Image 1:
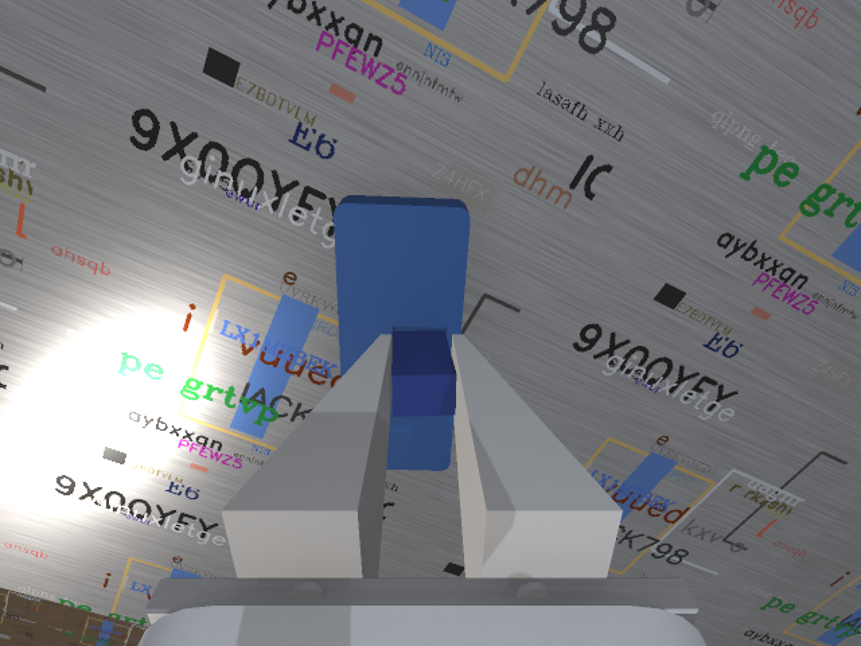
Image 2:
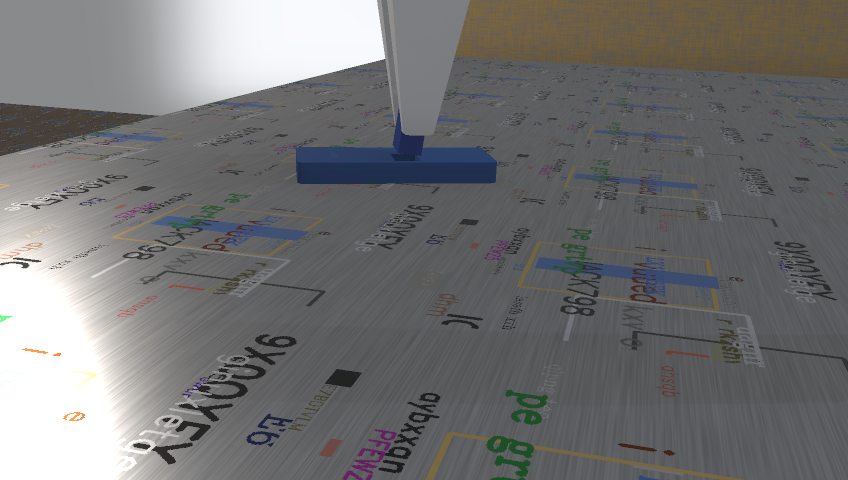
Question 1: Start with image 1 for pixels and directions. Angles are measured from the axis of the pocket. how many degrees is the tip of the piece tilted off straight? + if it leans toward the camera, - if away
-7°
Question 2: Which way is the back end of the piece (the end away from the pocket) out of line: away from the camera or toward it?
Toward it
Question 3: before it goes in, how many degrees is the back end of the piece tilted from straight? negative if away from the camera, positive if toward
+7°
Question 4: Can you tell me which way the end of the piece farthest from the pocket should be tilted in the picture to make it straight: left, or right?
Left
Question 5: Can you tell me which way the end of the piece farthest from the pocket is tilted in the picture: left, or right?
Right
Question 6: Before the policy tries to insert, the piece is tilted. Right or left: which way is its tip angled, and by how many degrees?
Left, 3 degrees
